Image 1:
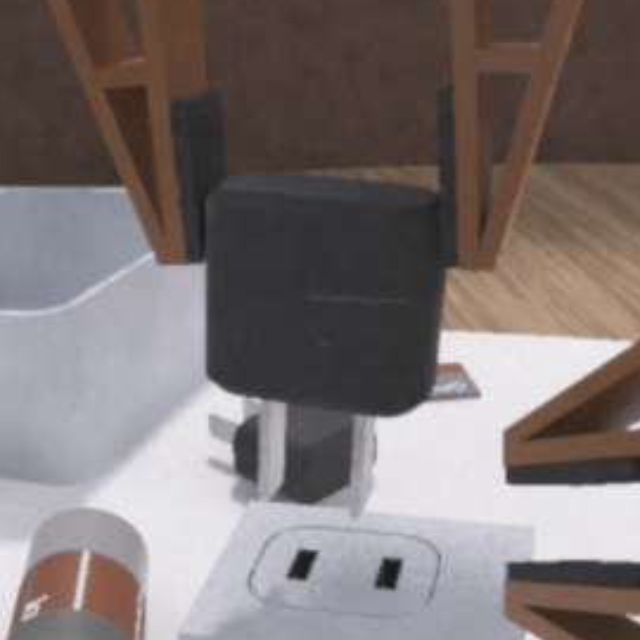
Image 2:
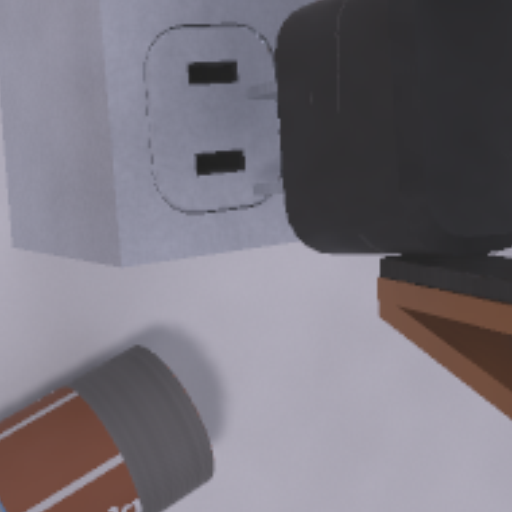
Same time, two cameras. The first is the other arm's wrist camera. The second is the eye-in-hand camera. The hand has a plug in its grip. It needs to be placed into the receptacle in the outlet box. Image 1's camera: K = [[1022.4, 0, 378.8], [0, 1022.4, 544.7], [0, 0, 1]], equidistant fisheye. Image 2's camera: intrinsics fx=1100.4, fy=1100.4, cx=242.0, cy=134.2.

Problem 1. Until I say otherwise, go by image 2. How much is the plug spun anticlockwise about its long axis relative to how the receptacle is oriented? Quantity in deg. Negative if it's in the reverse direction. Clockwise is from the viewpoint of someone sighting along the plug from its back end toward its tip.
-3
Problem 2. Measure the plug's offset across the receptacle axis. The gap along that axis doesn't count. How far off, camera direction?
1.3 mm too far from the camera.
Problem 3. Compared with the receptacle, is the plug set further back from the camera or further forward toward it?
Further back
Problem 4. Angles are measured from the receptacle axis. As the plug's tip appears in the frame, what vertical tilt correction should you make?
Tip tilted up
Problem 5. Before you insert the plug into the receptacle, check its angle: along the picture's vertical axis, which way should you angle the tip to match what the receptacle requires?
Up
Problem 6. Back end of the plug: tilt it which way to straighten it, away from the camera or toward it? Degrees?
Away from the camera, 3°
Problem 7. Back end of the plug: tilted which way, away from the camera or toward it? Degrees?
Toward the camera, 3°
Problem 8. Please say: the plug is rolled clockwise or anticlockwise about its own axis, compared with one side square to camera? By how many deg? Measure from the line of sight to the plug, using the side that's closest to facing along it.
clockwise, 8°
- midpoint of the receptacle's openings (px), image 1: [345, 568]
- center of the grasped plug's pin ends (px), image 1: [314, 500]
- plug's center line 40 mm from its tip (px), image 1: [329, 212]
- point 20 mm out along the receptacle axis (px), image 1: [342, 445]
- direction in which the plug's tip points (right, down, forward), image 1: [-0.07, 0.85, 0.51]
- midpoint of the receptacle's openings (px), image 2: [216, 117]
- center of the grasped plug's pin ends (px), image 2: [269, 141]
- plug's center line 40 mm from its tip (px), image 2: [456, 107]
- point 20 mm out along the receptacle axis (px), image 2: [292, 110]
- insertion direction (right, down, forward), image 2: [-0.49, 0.03, 0.87]
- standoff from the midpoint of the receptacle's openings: 11.8 mm
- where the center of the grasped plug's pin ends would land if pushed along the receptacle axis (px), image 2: [227, 143]
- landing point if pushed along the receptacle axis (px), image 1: [317, 571]
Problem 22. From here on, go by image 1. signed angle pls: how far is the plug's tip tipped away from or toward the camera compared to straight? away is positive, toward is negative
-2°
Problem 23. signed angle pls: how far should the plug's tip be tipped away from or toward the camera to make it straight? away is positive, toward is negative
+2°
